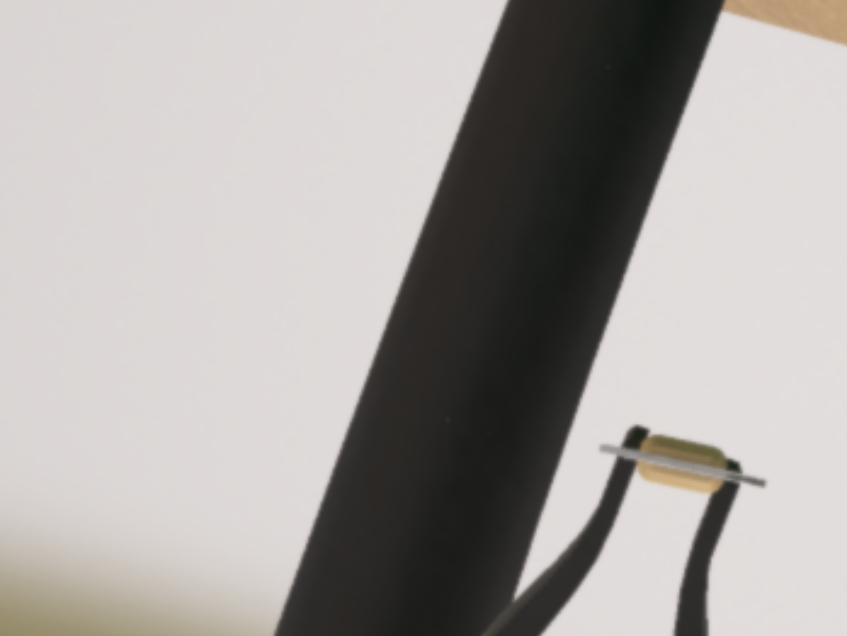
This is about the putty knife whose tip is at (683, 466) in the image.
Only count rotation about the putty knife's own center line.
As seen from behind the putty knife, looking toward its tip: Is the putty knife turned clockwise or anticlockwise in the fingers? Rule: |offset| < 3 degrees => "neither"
clockwise

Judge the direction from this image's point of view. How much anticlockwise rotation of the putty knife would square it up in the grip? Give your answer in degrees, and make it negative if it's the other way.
-8

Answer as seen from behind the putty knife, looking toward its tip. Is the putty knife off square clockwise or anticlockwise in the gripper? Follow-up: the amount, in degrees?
clockwise, 8 degrees

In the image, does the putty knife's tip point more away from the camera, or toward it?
toward

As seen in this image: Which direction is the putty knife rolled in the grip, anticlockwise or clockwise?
anticlockwise
